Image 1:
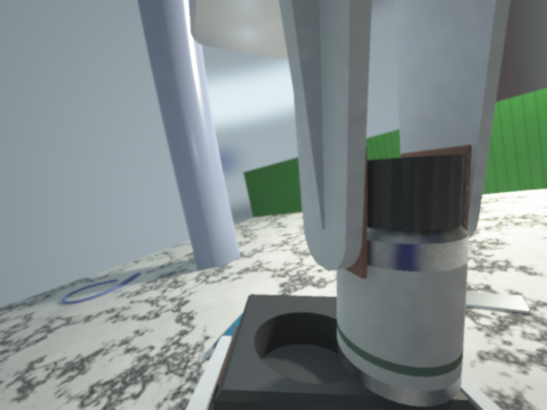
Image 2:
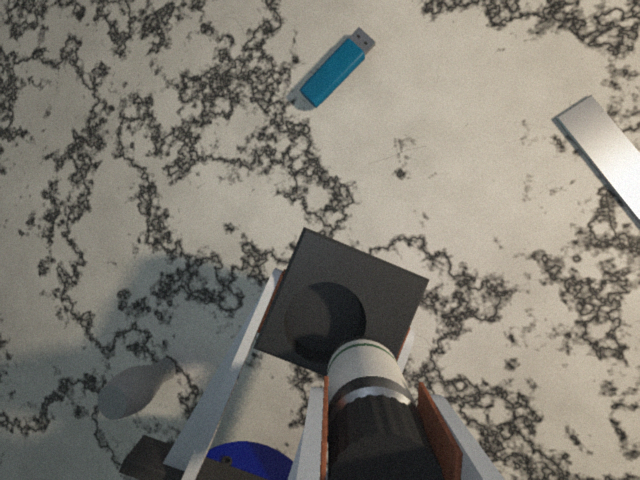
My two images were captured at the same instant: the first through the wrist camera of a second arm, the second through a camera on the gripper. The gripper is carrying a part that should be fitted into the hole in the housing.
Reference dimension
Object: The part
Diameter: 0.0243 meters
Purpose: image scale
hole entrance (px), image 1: (309, 339)
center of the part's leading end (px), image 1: (393, 362)
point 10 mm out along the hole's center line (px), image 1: (310, 303)
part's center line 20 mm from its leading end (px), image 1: (394, 278)
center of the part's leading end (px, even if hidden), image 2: (361, 366)
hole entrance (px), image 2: (325, 323)
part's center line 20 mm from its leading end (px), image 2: (368, 403)
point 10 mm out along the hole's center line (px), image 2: (327, 333)
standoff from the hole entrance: 1 mm
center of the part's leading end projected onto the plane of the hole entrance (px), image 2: (360, 364)
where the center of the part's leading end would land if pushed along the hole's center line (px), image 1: (392, 367)

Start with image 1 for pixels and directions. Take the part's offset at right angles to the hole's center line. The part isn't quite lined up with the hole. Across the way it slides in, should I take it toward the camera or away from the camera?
away

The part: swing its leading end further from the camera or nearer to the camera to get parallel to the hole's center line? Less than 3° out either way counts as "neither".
nearer

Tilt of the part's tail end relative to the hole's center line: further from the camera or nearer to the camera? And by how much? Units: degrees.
5° nearer

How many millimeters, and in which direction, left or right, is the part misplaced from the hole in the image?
20 mm, right

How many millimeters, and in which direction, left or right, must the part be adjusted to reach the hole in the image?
20 mm, left

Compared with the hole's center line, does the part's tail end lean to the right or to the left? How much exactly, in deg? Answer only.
2° left

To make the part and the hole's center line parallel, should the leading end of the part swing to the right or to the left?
left
